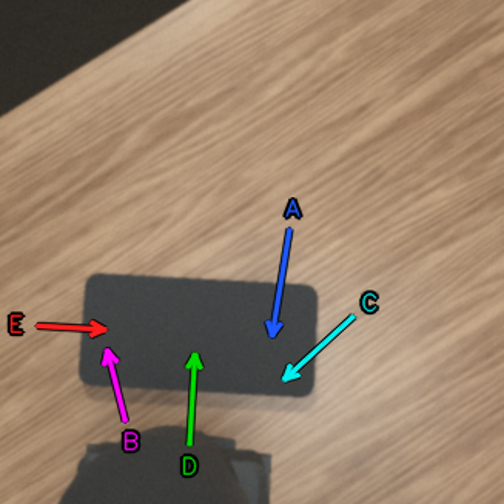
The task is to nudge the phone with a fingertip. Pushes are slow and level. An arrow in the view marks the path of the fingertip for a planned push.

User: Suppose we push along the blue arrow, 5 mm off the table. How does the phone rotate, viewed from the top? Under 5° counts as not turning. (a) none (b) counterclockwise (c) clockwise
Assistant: c
